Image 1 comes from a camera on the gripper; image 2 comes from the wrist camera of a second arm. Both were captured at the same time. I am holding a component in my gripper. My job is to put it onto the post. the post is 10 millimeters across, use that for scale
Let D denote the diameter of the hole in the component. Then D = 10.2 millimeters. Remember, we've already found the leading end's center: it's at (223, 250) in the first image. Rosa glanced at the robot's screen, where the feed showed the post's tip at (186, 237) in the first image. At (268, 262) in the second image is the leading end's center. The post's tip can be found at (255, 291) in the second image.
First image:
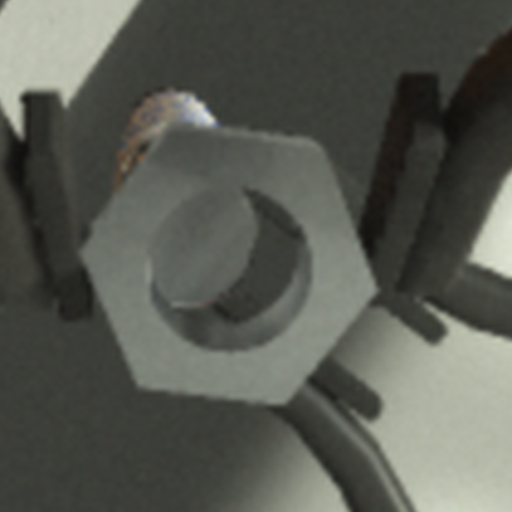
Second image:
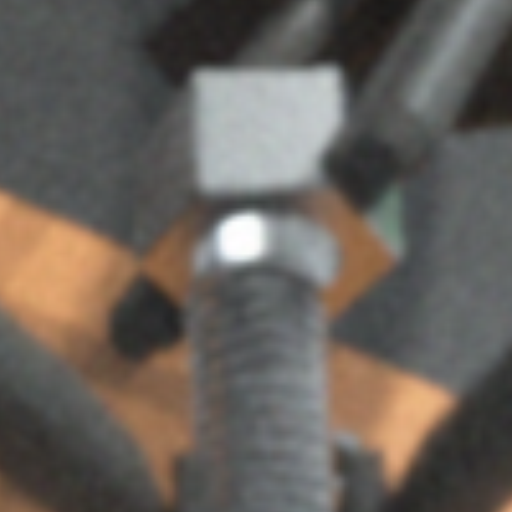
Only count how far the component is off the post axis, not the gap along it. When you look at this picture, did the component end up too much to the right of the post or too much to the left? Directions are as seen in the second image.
right
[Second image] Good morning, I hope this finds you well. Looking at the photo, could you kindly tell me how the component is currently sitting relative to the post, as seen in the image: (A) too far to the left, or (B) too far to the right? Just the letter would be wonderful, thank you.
B
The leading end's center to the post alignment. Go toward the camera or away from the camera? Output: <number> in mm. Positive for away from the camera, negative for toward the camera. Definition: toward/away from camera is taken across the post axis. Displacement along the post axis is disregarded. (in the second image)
2.4
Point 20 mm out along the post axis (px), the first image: (194, 290)
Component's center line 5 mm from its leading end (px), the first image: (226, 262)
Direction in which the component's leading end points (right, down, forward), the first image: [-0.03, -0.29, 0.96]
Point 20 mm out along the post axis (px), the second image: (244, 45)
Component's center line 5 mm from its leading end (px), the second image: (265, 198)
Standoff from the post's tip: 0.7 mm
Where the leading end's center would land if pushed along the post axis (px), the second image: (268, 271)
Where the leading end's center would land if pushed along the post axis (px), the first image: (222, 248)
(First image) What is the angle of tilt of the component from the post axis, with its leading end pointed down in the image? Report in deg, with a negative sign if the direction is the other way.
0
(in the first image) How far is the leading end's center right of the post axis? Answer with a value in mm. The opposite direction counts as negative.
2.5
